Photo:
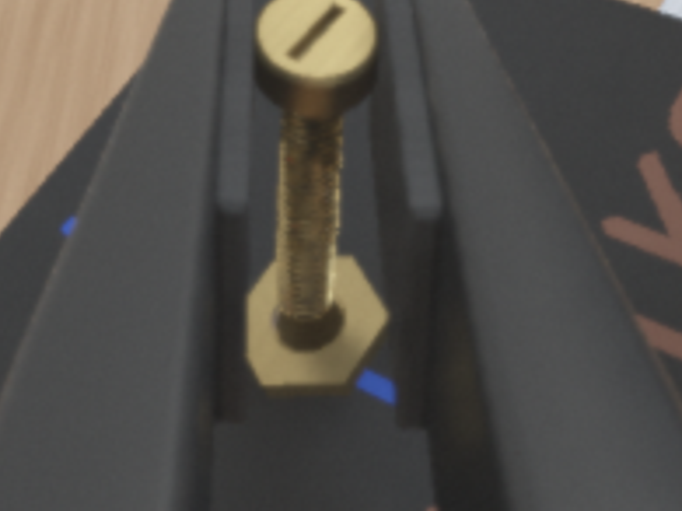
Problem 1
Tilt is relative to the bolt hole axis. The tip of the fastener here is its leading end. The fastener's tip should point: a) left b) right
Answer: b
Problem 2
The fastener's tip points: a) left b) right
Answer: a
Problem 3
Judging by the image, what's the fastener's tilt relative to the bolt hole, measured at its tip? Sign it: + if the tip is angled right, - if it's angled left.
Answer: -14°
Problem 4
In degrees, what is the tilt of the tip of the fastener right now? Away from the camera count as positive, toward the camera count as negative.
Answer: +5°
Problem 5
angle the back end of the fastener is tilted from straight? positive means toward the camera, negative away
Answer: +5°
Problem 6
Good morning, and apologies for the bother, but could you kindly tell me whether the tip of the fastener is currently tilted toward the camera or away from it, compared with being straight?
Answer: Away
